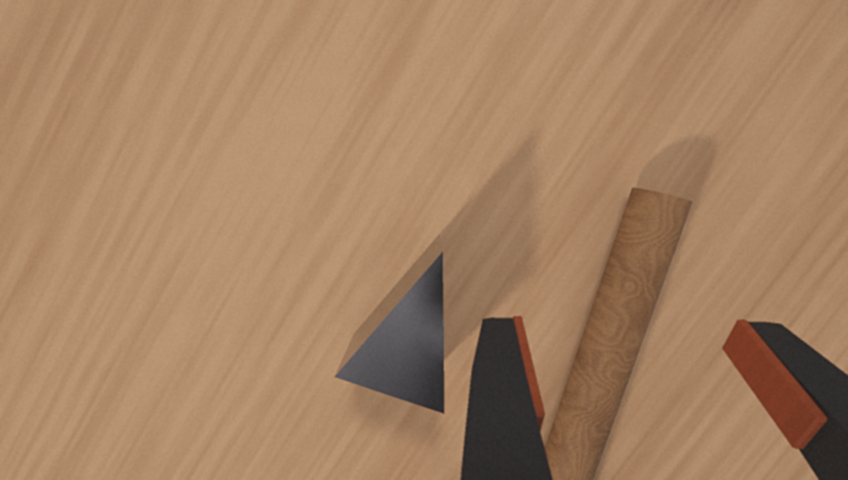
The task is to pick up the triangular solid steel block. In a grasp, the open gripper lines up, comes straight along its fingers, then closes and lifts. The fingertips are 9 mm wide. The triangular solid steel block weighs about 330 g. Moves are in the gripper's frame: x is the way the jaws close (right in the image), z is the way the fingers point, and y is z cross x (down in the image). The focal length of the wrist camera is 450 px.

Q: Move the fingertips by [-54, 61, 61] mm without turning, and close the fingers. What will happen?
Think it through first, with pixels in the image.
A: Open fingertips: [339, 327] and [449, 329]
Their height above the table: 9 mm
Way in: clear.
The fingers overlap it by 36 mm from their tips.
Width at the pads: 36 mm
Once gripped, the pads press on it head-on.
Weight: about 330 g
Center of mass: [409, 327]
The pads can hold that.
Answer: It's held firmly, and lifts cleanly.

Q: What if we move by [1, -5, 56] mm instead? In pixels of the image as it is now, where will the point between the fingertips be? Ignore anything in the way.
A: [565, 189]

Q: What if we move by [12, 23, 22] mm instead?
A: [617, 335]

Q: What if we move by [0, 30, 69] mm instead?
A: [538, 254]

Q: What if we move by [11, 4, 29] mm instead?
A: [622, 266]

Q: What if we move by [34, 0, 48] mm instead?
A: [680, 217]

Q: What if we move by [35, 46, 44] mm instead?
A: [645, 335]
